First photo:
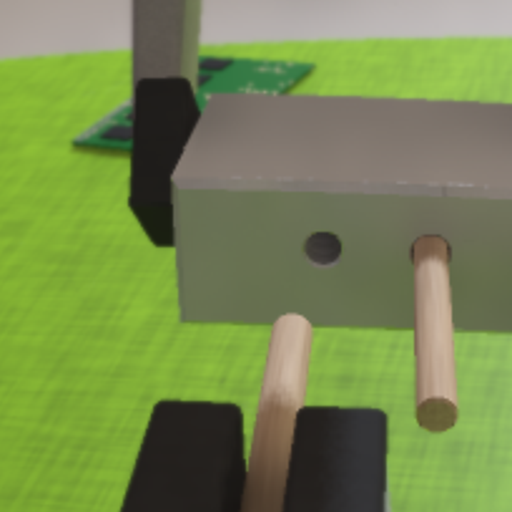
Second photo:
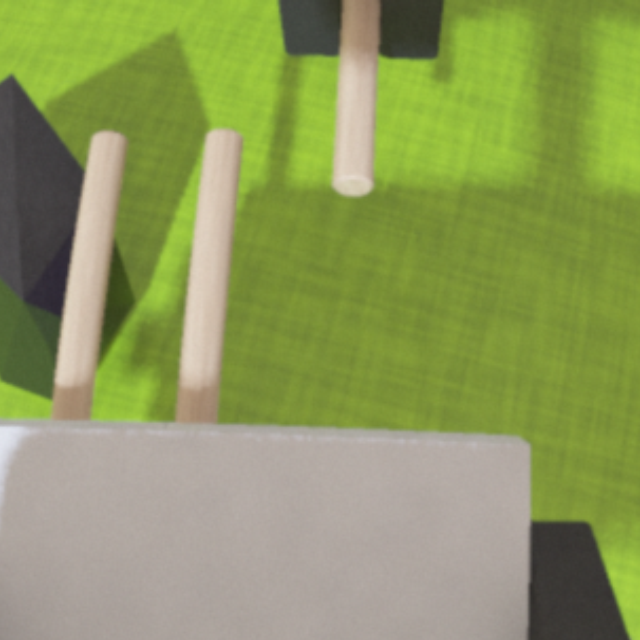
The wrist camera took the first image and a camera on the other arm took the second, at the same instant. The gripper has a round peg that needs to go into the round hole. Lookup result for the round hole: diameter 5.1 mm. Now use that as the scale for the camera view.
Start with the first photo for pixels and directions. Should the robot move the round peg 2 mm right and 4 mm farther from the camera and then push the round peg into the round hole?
Yes. It's already straight, so go ahead.
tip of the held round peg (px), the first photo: (292, 330)
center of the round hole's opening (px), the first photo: (323, 249)
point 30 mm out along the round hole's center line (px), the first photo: (306, 365)
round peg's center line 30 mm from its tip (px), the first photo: (268, 496)
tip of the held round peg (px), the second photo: (352, 187)
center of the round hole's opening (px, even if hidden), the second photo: (326, 446)
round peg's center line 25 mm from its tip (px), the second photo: (360, 20)
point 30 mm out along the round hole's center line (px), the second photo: (340, 204)
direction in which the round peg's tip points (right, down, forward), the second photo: [-0.03, 0.99, -0.16]
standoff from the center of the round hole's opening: 30 mm
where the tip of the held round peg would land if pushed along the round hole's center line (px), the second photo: (339, 437)
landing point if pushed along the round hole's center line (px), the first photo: (311, 219)
